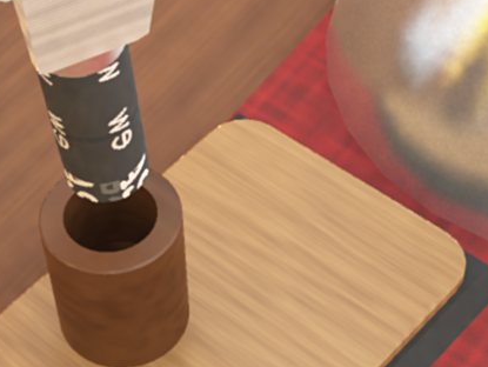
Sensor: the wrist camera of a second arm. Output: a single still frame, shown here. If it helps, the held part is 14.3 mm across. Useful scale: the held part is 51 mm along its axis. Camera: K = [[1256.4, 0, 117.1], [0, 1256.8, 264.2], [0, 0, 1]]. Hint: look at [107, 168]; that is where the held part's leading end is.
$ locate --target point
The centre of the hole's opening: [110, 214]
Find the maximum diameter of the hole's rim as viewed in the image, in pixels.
95
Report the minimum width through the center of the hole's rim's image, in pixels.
74
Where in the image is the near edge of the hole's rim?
[115, 251]
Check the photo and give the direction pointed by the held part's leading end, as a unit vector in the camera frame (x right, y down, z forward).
[0.12, 0.51, 0.85]
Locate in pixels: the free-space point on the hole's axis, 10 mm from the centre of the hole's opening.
[104, 176]
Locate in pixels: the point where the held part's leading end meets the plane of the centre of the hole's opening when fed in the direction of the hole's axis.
[111, 196]
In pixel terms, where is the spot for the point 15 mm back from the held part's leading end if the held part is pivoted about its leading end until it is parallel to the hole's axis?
[98, 106]
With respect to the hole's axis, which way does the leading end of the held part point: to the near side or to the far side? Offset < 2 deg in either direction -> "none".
far side
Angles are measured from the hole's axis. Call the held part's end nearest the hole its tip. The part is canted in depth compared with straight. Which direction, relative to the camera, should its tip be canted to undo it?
Toward the camera
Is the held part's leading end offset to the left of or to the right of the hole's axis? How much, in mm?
1 mm right
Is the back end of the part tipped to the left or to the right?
left
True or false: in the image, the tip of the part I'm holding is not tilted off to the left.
True
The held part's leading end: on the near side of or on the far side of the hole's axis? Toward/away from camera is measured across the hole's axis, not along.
far side
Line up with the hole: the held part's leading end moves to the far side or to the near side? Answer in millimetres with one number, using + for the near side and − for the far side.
4
